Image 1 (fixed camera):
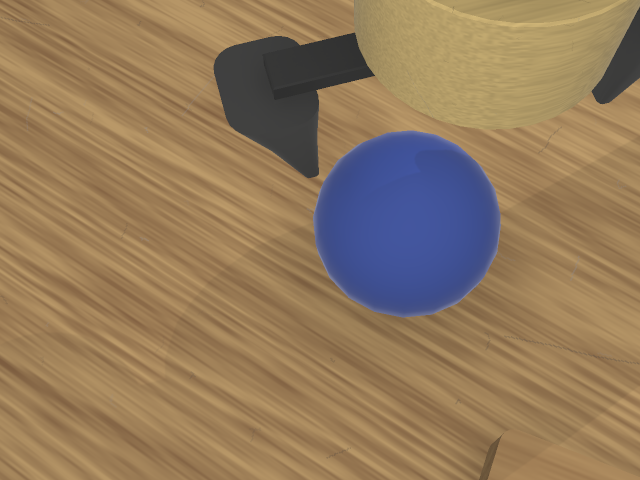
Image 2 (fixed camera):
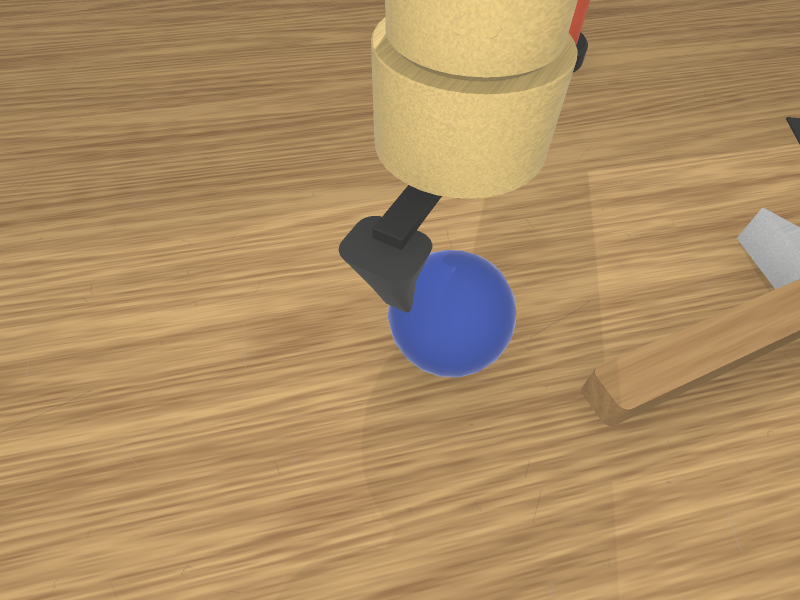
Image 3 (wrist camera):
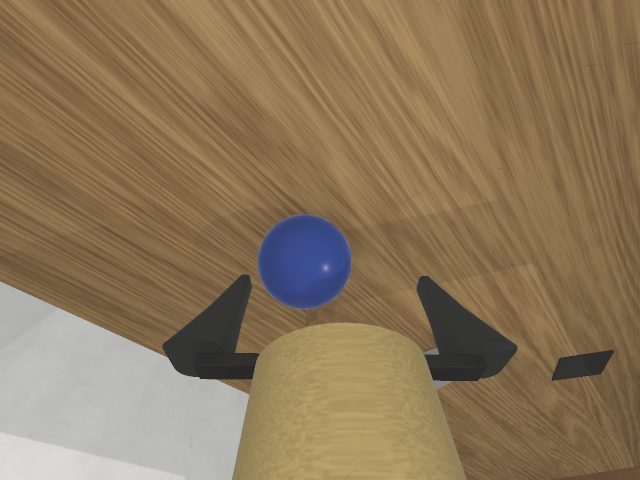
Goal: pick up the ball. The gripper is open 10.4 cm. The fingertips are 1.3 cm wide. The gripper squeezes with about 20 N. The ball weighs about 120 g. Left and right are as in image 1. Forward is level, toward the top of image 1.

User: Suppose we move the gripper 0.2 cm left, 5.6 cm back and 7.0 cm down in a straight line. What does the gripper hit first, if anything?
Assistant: The ball
